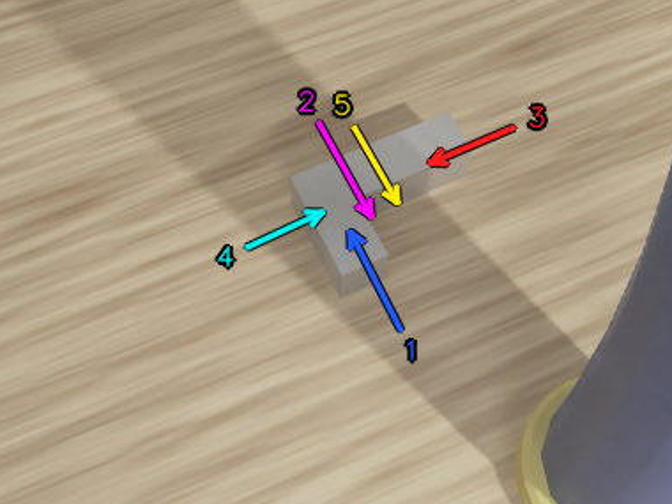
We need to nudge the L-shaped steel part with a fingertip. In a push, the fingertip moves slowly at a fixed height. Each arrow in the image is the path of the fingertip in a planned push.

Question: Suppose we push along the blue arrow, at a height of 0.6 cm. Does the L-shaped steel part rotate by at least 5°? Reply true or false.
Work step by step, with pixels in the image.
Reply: The push goes from [400, 329] to [350, 232].
In the image, it goes mostly up.
The center of mass is at [371, 196]. Projected to the push's height, it's at [370, 204].
The push's line passes left of the center of mass.
Pushing up, left of the center of mass, turns it clockwise.
Answer: true
